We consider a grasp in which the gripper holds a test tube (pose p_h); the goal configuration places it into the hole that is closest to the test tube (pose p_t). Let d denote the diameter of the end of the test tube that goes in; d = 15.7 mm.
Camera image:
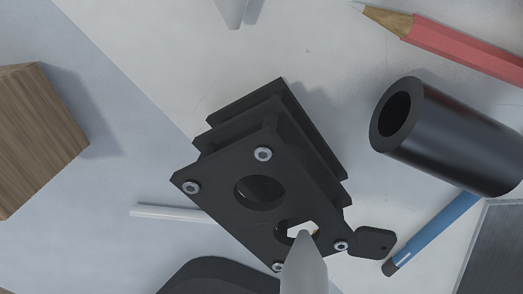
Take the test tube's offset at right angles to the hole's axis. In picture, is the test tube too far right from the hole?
Yes
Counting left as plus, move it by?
2.7 mm
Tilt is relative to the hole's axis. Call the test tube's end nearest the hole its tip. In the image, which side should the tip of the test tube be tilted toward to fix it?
Right
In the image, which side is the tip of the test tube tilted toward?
Left
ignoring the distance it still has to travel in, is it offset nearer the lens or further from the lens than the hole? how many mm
nearer the lens, 2.0 mm
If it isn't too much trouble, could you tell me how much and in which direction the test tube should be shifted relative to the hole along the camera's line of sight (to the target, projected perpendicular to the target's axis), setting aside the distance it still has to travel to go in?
2.0 mm away from the camera
